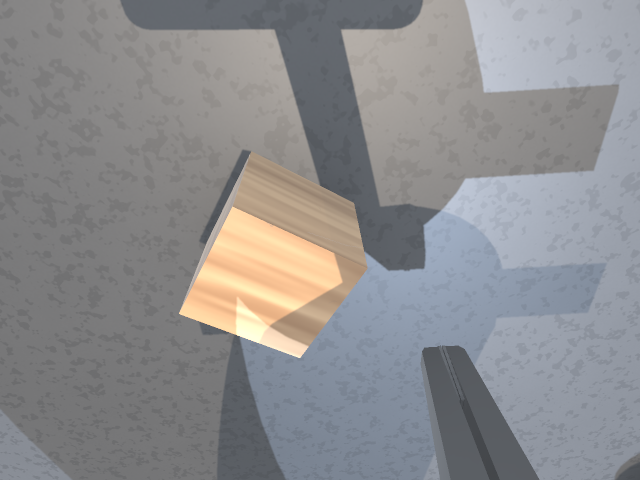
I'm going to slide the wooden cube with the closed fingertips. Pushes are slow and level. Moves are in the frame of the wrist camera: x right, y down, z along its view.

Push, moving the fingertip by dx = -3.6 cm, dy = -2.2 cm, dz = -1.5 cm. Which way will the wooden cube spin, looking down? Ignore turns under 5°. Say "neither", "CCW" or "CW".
CCW

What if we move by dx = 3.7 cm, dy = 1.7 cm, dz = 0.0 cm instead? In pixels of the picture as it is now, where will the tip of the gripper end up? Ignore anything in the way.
(569, 409)

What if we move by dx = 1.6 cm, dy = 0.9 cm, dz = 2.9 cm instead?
(462, 355)

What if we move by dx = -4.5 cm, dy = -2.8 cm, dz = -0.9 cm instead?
(279, 255)

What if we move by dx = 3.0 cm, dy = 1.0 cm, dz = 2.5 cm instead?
(504, 359)

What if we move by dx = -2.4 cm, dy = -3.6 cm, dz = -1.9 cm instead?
(365, 221)
